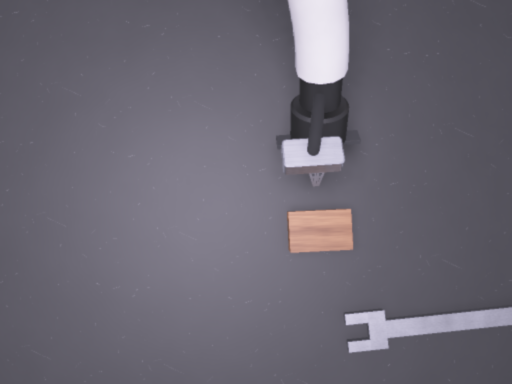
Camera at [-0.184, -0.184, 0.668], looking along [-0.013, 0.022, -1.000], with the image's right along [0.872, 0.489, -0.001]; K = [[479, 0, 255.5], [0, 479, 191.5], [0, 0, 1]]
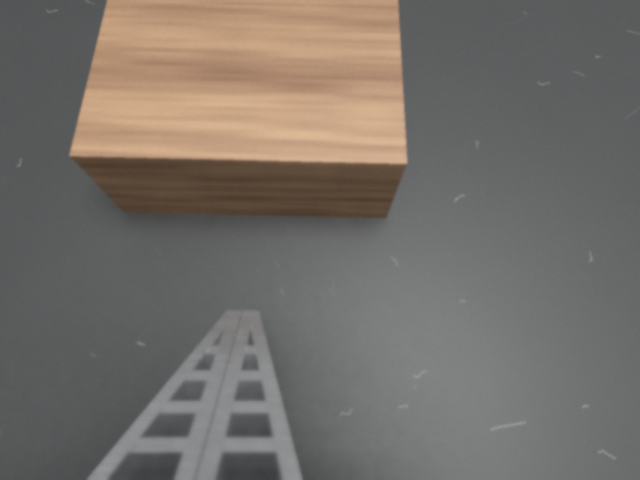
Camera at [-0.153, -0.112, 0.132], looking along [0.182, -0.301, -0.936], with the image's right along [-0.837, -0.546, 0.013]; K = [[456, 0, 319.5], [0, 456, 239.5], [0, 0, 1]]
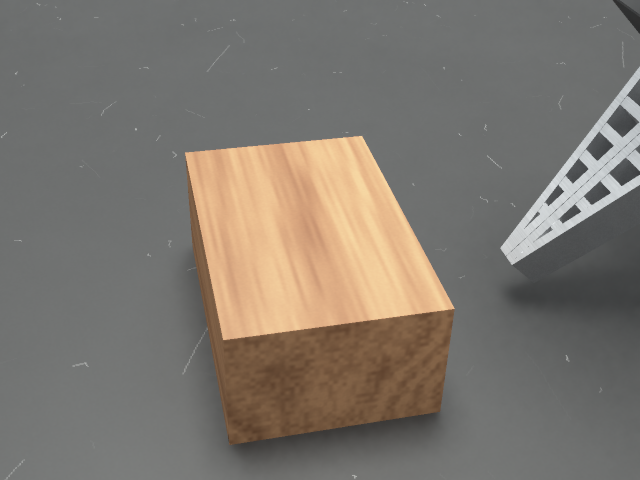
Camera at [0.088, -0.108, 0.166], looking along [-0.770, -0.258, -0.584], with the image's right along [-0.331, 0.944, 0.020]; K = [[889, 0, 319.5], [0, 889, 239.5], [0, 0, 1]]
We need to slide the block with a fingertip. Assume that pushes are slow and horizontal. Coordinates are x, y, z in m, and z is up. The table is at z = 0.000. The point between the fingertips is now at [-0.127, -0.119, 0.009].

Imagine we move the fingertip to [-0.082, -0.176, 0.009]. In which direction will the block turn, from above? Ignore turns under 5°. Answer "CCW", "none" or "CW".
CW
